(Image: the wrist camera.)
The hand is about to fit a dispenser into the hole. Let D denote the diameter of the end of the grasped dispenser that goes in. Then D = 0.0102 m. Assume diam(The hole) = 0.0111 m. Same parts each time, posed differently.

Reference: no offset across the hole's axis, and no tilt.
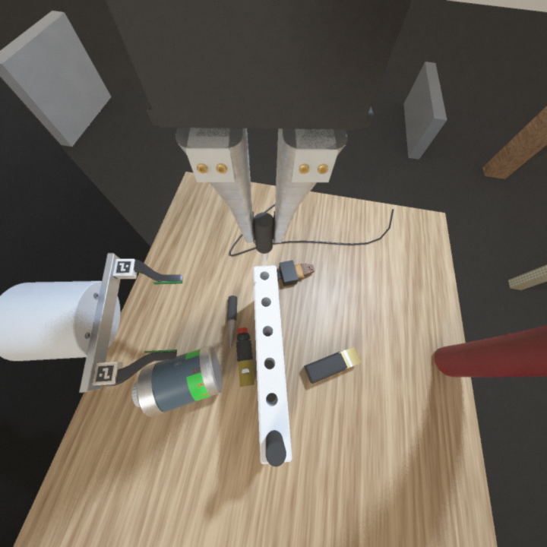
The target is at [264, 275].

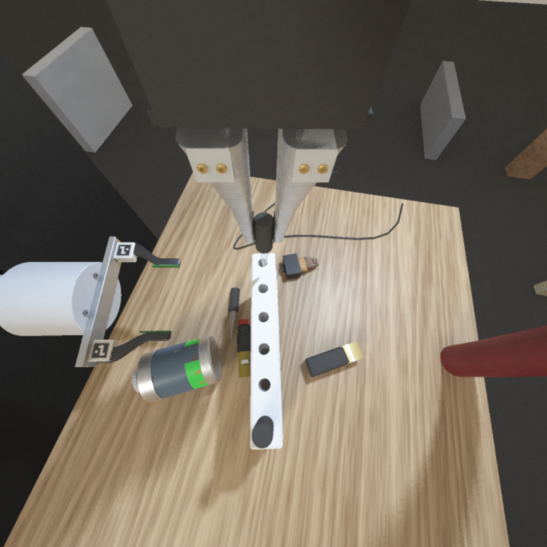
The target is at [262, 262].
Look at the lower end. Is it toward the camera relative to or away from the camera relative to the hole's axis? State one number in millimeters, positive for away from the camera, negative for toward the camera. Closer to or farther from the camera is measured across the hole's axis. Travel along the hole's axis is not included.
-13

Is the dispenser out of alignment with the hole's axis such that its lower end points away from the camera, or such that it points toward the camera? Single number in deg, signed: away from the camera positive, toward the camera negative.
1.4
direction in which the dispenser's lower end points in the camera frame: [-0.03, 0.40, 0.91]
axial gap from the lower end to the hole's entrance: 15 mm

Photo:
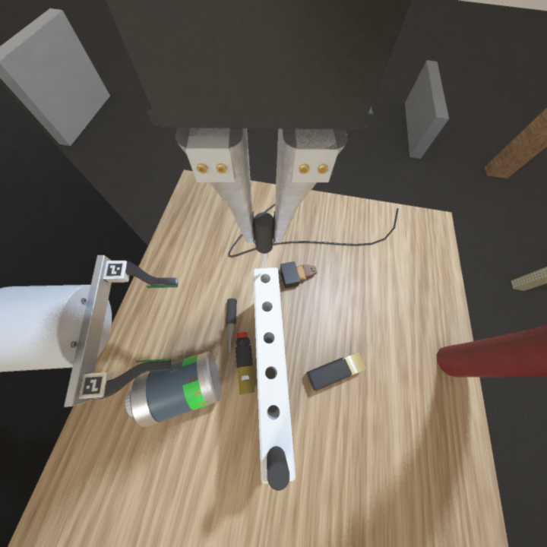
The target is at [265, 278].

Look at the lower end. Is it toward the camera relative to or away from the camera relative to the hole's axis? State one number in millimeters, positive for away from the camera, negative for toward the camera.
8

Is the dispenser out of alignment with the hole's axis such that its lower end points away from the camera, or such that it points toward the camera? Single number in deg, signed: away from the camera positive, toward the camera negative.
-0.2
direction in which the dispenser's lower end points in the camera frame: [-0.03, 0.41, 0.91]

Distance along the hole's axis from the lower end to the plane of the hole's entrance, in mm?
Can't tell exactly from this far: about 5 to 30 mm. A closer look would settle it.

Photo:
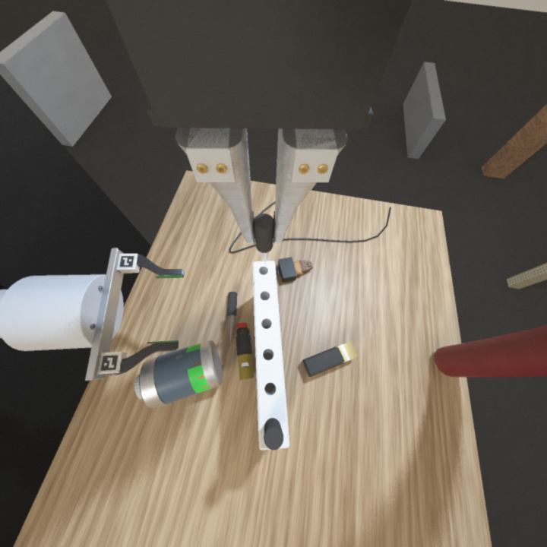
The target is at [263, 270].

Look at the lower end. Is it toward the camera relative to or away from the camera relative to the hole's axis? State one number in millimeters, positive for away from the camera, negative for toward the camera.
-5

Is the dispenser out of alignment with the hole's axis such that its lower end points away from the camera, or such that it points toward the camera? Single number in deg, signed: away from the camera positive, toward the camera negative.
3.2
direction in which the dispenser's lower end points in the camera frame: [-0.02, 0.35, 0.94]

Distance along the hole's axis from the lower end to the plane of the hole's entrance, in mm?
Can't tell exactly from this far: about 21 to 49 mm. A closer look would settle it.
